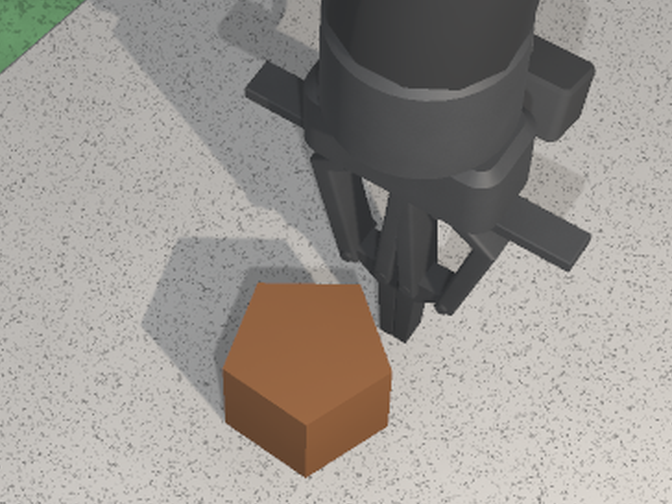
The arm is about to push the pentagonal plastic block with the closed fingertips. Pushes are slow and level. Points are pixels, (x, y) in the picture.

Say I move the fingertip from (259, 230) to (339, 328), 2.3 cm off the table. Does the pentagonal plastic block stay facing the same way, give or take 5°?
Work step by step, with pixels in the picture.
In the picture, it goes mostly down.
The center of mass is at (307, 374).
The push's line passes right of the center of mass.
Pushing down, right of the center of mass, turns it clockwise.
Answer: No
